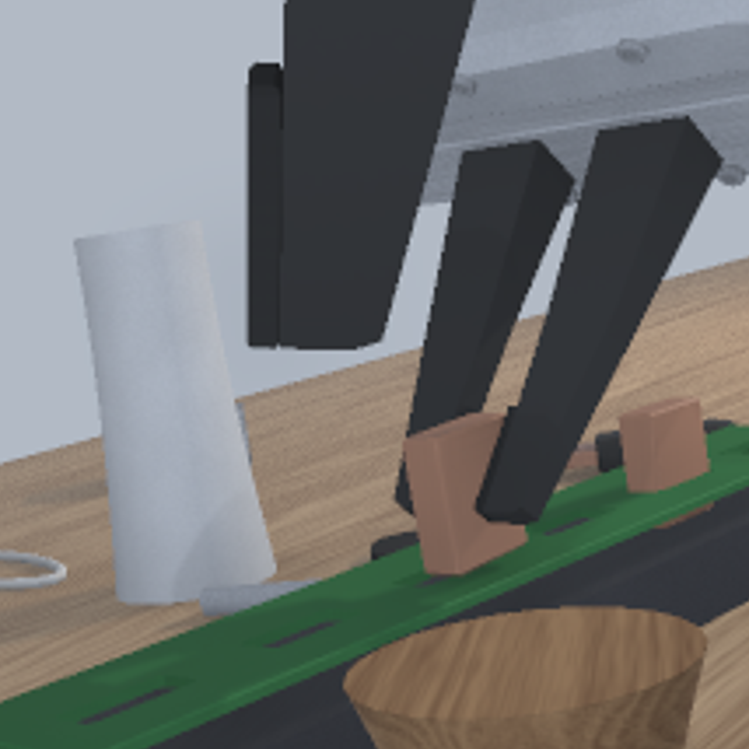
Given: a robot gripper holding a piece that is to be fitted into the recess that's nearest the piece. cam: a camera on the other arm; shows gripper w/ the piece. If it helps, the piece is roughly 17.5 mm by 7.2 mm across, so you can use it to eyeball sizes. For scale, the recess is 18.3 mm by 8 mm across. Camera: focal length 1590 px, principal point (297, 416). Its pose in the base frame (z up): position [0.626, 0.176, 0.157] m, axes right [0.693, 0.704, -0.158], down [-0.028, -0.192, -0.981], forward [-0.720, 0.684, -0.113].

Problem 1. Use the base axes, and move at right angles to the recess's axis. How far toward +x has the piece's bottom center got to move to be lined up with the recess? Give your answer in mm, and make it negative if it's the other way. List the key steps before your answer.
Move to the right ≈ -5.1 mm, along [0.75, 0.66, 0.00]
Move away from the viewer ≈ 4.3 mm, along [-0.66, 0.75, 0.00]
x: -5.1 × 0.75 + 4.3 × -0.66 = -6.7 mm
Final answer: -6.7
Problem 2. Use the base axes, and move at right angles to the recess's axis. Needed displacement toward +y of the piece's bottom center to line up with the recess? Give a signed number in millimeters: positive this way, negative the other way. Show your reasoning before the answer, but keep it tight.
Move to the right ≈ -5.1 mm, along [0.75, 0.66, 0.00]
Move away from the viewer ≈ 4.3 mm, along [-0.66, 0.75, 0.00]
y: -5.1 × 0.66 + 4.3 × 0.75 = -0.1 mm
Final answer: -0.1
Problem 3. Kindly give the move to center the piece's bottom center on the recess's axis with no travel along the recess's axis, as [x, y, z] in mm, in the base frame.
[-6.6, -0.1, 0.0]
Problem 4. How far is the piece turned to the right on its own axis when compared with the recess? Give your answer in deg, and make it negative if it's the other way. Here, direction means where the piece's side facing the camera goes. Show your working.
Across its bottom, its midline runs from (462, 558) to (492, 560)
Matched to the recess, that would run from (462, 558) to (492, 560)
So it's rolled about 0°
Final answer: 0
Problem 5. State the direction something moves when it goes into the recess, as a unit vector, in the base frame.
[0.00, 0.00, -1.00]
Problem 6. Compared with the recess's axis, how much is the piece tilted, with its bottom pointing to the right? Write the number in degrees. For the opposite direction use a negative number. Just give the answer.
+2
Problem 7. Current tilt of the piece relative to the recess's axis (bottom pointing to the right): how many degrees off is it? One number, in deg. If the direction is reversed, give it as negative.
+2
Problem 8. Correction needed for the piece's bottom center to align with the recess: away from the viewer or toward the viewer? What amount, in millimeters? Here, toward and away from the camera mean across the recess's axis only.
Unclear from this view: probably between 0.0 mm and 11.0 mm away. I'd look again from closer, or from another side.
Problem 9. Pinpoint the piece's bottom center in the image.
(477, 559)
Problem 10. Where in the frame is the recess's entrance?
(446, 569)
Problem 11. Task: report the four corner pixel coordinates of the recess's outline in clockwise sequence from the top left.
(388, 584), (463, 554), (502, 556), (427, 586)
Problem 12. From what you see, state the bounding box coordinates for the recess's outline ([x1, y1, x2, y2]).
[388, 554, 502, 586]
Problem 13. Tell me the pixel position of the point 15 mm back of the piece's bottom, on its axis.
(460, 465)
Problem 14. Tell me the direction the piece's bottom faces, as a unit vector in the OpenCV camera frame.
[0.19, 0.97, 0.15]
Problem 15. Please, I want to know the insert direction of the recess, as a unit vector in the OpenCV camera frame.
[0.16, 0.98, 0.11]
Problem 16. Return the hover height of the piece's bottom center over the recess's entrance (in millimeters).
1.9
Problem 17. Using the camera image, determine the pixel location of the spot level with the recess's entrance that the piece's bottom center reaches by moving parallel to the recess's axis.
(479, 571)
